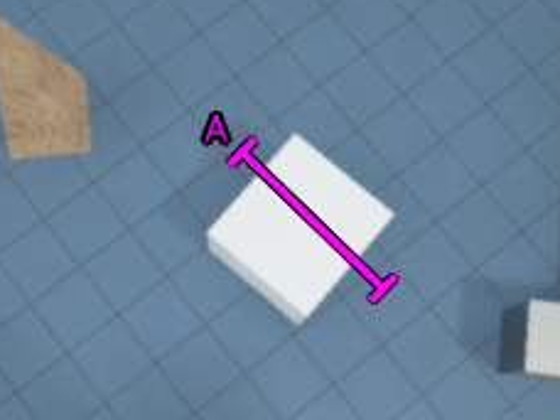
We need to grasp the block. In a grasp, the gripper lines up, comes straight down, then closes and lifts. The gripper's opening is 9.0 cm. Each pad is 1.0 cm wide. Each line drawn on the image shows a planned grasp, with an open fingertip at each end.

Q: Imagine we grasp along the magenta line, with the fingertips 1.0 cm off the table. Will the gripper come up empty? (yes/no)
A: no
